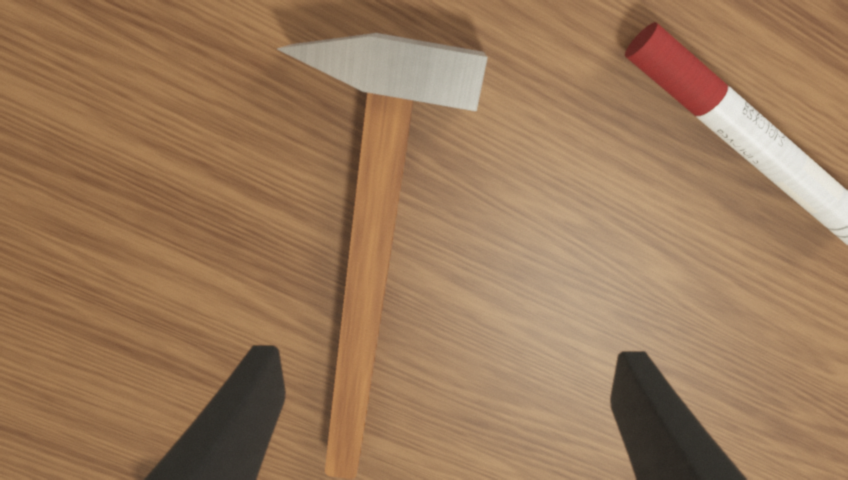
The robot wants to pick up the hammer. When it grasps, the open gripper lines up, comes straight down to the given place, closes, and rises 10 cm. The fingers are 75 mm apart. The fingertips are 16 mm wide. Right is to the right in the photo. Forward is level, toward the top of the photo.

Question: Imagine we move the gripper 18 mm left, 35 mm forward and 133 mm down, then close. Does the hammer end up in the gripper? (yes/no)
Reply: yes

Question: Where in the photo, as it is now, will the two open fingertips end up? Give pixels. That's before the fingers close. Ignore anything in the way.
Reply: (321, 107) and (495, 106)

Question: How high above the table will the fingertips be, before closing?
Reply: 6 mm

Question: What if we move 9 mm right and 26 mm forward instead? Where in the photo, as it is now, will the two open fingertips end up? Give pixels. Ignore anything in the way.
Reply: (311, 271) and (679, 275)

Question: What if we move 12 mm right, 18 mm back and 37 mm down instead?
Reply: (363, 341) and (610, 345)

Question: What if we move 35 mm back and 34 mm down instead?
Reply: (325, 389) and (565, 394)
